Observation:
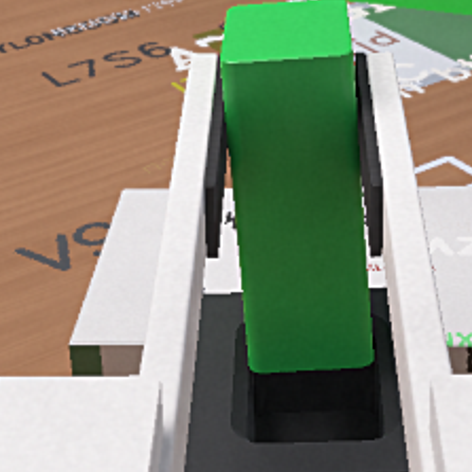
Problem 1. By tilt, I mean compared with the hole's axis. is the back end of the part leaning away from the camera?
yes

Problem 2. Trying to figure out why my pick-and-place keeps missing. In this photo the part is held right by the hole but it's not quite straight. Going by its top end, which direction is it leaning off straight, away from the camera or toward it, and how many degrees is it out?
Away from the camera, 4°

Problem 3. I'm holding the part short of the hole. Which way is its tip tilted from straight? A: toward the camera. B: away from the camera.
A

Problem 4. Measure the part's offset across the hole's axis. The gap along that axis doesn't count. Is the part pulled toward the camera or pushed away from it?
pushed

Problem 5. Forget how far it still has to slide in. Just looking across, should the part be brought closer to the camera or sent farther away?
closer

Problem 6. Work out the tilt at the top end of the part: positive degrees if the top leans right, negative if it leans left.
-2°

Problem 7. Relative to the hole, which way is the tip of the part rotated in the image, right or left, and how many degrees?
Right, 2 degrees

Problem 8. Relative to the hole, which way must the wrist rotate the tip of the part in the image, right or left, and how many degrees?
Left, 2 degrees
